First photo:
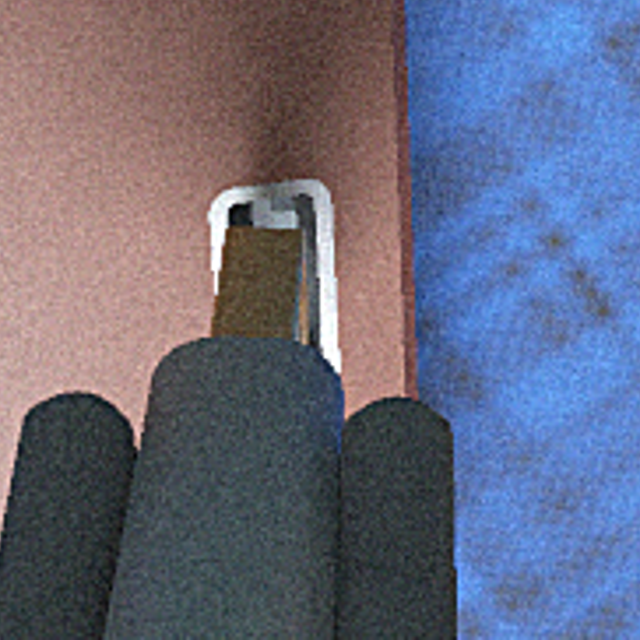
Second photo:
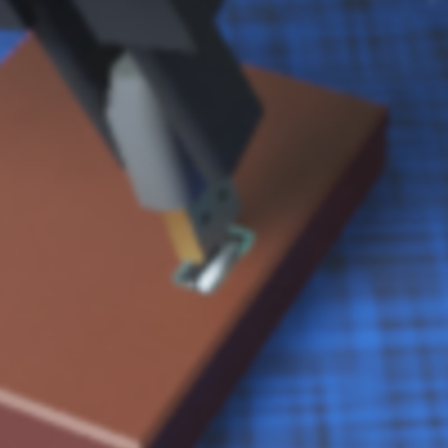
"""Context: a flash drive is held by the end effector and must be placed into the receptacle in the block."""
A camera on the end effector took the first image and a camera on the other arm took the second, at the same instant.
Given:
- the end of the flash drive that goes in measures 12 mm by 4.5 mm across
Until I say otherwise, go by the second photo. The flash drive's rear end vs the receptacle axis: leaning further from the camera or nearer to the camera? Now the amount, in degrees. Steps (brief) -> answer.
If it were straight, the flash drive would be seen about 49° from end-on
It's seen about 51° from end-on
Its rear end leans 51 - 49 = 2° further from the camera, so its tip points nearer to the camera
So: Further, 2°
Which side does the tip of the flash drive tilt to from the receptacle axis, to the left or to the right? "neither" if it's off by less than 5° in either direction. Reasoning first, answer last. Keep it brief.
Tip at [211, 234]
10 mm back along its center line: [193, 182]
If it were straight, that would be at [209, 181]
The difference has a component of 16.9 px to the left
At about 6.95 px/mm, that's 16.9 / 6.95 = 2.4 mm
Its rear end leans asin(2.4 / 10) = 14° that way, so its tip points to the right
So: Right
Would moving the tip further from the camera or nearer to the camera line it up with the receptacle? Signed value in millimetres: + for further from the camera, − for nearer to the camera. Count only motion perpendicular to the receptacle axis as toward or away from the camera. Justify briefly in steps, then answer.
The second photo: tip at [211, 234], receptacle at [213, 257]
The first photo: tip at [267, 311], receptacle at [275, 292]
Let g be the gap along the axis, d the offset away from the second photo's camera, and s the offset to the right in the second photo
s ≈ -0.3 mm
In the second photo it looks 3.4 mm out along the axis: 0.74 g + 0.67 d = 3.4
In the first photo it looks 0.9 mm out along the axis: 0.56 g - 0.79 d - 0.26 s = 0.9
Solving: g = 3.4 mm, d = 1.3 mm
So: -1.3
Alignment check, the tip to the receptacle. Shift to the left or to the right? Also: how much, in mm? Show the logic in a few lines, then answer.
Tip at [211, 234], receptacle at [213, 257]
Gap along the axis ≈ 3.4 mm
Pushed straight in, it lands at [211, 251]
Its miss has a component of 1.9 px to the left
Scale that way ≈ 6.81 px/mm
Offset = 1.9 / 6.81 = 0.3 mm
So: Right, 0.3 mm
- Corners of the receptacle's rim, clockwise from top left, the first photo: [225, 204], [314, 191], [324, 377], [238, 391]
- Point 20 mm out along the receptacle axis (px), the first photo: [340, 523]
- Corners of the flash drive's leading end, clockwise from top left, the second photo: [217, 204], [243, 208], [204, 264], [178, 259]
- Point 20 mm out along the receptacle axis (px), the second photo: [211, 151]
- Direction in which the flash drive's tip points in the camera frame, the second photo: [0.25, 0.84, 0.48]
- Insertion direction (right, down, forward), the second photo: [0.01, 0.86, 0.51]
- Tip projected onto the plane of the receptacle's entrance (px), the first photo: [259, 279]
